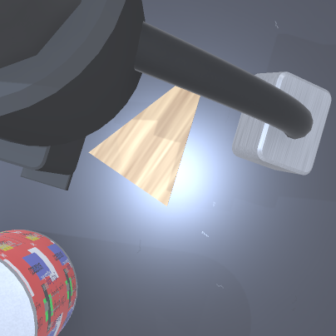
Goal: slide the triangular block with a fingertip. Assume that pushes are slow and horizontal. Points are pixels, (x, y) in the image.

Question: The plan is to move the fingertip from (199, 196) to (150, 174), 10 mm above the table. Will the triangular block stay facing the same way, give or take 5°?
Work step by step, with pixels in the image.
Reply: In the image, it goes mostly left.
The center of mass is at (156, 141).
The push's line passes below the center of mass.
Pushing left, below the center of mass, turns it clockwise.
Answer: No
